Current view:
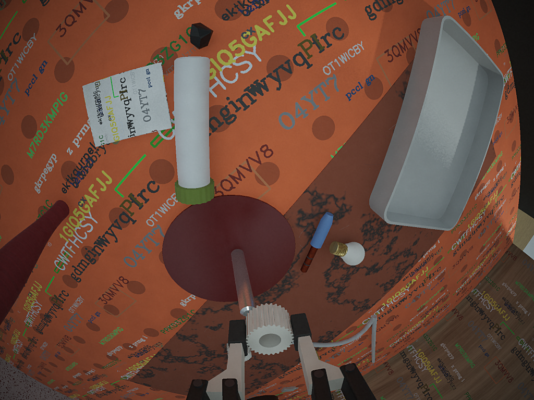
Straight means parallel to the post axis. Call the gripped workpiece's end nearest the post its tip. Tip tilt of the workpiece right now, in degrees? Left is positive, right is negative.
-7°
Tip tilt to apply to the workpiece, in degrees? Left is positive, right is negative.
+7°
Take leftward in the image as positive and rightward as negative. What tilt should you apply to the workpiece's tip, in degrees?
7°
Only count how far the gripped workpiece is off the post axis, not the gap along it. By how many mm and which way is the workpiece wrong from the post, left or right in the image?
10.7 mm right
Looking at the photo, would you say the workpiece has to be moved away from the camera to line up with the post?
No
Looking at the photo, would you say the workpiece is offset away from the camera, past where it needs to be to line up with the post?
Yes
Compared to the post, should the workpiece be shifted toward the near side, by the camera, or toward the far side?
Toward the near side, 6.2 mm.
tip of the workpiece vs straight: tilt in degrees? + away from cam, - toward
+11°
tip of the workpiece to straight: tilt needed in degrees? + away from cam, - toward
-11°
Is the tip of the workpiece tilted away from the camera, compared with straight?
Yes
